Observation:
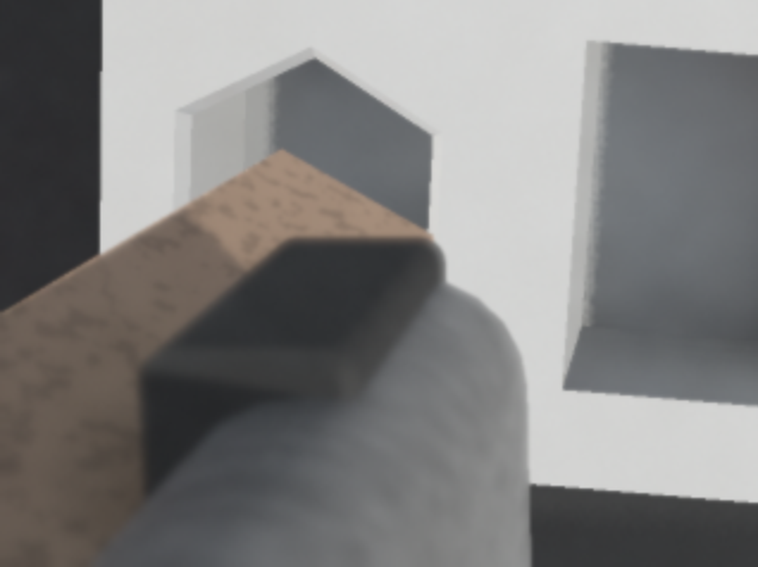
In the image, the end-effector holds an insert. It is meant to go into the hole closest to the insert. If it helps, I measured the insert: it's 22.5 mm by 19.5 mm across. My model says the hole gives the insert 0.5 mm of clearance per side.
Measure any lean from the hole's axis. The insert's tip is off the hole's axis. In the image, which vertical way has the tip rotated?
Down
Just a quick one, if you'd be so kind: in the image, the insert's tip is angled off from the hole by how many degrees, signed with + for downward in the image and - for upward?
+4°
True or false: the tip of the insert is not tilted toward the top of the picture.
True
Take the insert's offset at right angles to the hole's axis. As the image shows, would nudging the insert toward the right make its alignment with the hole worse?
Yes
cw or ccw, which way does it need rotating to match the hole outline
cw
